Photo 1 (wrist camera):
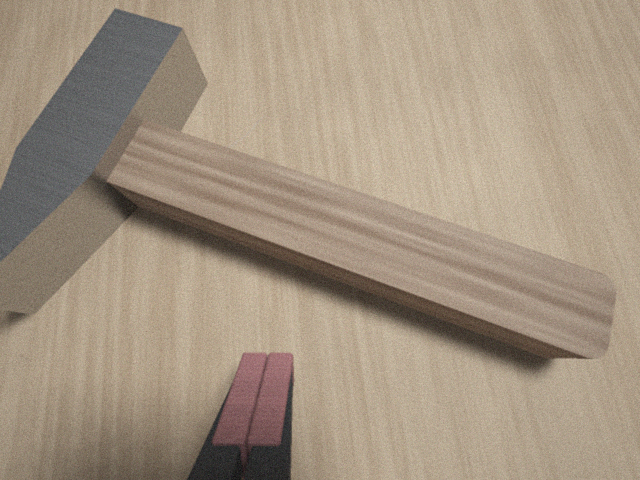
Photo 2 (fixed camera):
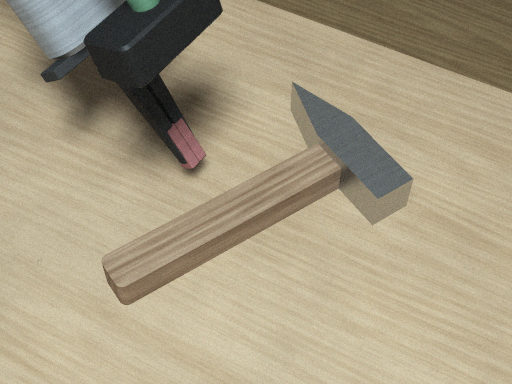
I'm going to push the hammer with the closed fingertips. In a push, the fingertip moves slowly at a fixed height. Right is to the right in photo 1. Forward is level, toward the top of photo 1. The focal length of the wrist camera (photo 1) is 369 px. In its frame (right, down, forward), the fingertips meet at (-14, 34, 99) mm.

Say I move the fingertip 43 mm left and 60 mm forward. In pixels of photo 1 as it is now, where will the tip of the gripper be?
(143, 170)

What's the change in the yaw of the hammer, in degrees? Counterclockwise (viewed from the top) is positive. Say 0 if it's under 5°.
16

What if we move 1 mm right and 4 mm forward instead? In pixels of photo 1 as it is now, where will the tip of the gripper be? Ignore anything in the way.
(272, 350)

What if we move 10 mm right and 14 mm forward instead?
(305, 312)

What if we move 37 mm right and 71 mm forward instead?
(390, 137)

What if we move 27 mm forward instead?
(272, 269)
